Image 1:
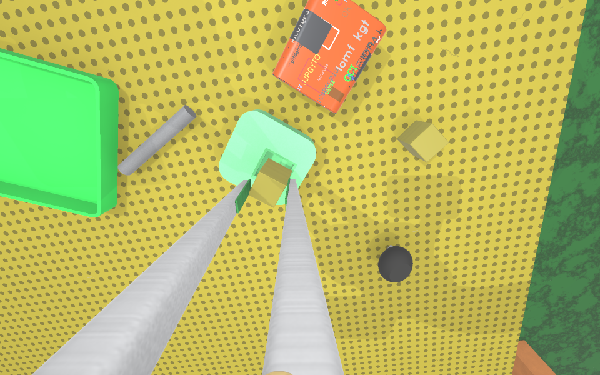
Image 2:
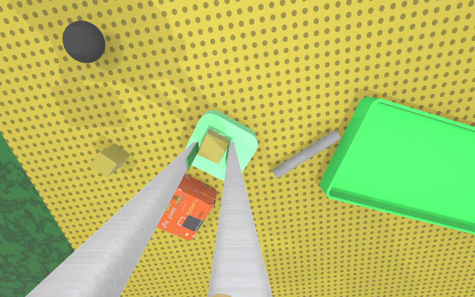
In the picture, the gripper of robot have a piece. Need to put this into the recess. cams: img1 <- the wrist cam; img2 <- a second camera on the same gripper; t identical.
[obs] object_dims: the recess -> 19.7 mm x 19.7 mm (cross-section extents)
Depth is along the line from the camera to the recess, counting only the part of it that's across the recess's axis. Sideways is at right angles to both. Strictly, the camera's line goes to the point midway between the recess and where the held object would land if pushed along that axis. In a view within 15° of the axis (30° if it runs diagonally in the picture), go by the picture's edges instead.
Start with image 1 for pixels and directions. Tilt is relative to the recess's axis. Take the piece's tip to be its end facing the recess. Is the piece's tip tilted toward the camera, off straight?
Yes.
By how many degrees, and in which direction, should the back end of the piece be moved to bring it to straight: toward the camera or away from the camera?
8°, toward the camera
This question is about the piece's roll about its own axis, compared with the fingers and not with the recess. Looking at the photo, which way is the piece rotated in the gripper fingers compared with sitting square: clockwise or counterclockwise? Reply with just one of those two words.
clockwise
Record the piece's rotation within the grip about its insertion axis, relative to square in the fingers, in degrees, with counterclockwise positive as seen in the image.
-29°
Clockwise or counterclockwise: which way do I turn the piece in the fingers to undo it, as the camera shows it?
counterclockwise
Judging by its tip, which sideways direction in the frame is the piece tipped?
Right
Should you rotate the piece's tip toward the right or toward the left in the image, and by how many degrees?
Toward the left, 4°
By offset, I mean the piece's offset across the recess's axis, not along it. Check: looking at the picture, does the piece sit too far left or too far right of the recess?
Too far right
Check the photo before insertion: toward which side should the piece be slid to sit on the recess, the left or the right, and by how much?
The left, 1.6 mm
